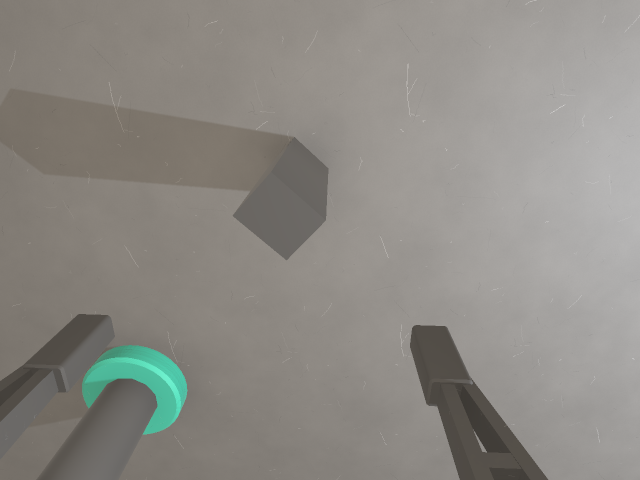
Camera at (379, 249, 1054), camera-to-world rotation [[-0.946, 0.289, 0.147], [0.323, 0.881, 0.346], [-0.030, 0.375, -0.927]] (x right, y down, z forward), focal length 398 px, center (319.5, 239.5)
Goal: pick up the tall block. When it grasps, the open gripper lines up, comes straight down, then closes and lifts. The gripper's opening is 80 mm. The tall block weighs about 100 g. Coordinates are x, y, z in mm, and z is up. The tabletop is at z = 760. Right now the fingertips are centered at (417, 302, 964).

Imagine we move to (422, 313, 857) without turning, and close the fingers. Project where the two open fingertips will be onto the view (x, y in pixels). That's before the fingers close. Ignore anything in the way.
(218, 228) and (369, 232)

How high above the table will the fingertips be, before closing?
97 mm

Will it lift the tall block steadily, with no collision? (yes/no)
no
